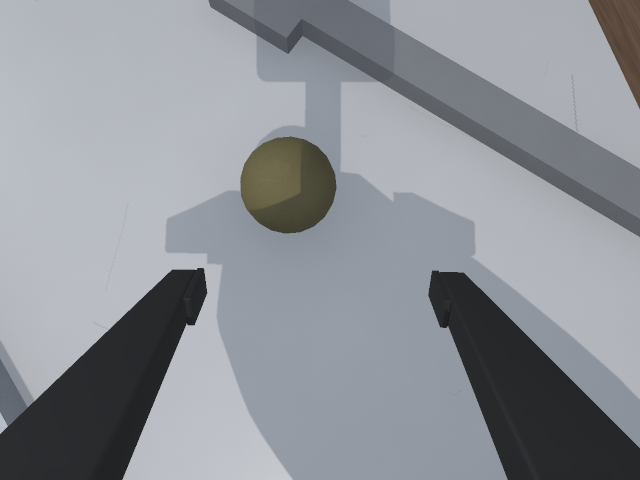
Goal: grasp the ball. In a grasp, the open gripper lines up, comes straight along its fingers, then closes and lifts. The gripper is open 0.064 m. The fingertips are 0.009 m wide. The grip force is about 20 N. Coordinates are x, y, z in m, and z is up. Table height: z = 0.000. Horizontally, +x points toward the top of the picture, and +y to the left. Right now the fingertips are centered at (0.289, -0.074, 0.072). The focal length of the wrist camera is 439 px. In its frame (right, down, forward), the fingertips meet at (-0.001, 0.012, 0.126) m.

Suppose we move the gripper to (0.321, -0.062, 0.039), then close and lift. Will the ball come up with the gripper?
No

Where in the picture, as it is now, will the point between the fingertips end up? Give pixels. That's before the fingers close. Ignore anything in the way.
(286, 208)

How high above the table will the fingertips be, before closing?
0.039 m

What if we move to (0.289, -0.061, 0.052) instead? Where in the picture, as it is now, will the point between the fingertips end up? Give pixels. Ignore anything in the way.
(281, 288)

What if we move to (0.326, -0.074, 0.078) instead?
(318, 153)

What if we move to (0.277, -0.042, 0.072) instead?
(205, 323)

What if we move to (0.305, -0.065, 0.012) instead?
(297, 259)
